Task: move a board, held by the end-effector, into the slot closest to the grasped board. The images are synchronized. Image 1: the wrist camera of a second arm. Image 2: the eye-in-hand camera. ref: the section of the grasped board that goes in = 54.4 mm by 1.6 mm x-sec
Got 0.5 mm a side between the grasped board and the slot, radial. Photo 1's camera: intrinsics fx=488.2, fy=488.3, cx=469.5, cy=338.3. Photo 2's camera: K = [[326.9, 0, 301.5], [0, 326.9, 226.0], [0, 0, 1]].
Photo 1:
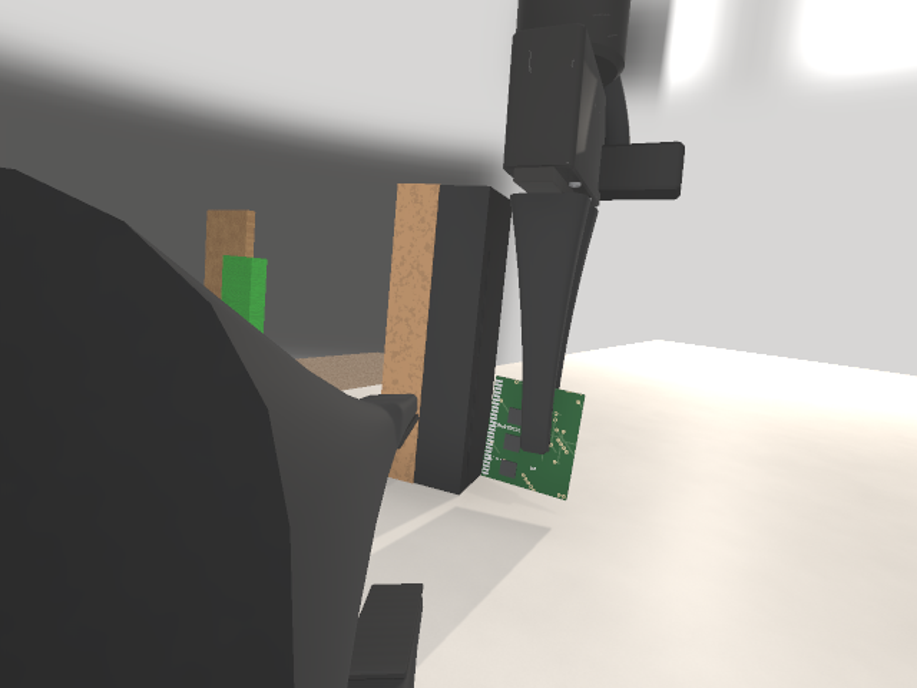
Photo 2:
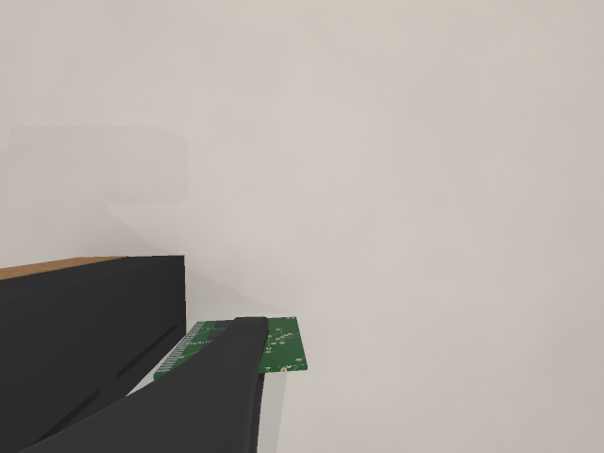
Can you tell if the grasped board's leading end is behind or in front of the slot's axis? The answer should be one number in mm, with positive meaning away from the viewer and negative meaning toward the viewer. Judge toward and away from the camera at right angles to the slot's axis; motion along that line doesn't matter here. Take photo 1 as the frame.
-0.4

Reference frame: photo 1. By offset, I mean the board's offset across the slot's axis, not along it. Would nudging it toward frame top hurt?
Yes

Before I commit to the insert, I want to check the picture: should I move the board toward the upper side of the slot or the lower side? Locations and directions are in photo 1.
Move it toward the lower side in the picture.

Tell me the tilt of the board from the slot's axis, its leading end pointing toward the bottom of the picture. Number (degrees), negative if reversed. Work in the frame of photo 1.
-3
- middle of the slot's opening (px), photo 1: (471, 424)
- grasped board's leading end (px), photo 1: (488, 425)
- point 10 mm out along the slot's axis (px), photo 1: (489, 428)
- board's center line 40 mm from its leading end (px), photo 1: (563, 445)
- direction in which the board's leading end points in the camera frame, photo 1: [-0.92, -0.18, 0.35]
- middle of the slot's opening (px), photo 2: (155, 344)
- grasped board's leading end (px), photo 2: (179, 344)
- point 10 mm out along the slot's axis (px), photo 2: (182, 343)
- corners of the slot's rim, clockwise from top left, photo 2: (116, 373), (180, 320), (180, 325), (116, 381)
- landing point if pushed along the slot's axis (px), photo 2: (154, 345)
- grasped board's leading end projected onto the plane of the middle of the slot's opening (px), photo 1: (471, 422)

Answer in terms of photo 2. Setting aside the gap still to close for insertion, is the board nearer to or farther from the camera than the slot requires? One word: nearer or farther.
nearer

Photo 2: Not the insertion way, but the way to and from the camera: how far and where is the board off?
1.1 mm too close to the camera
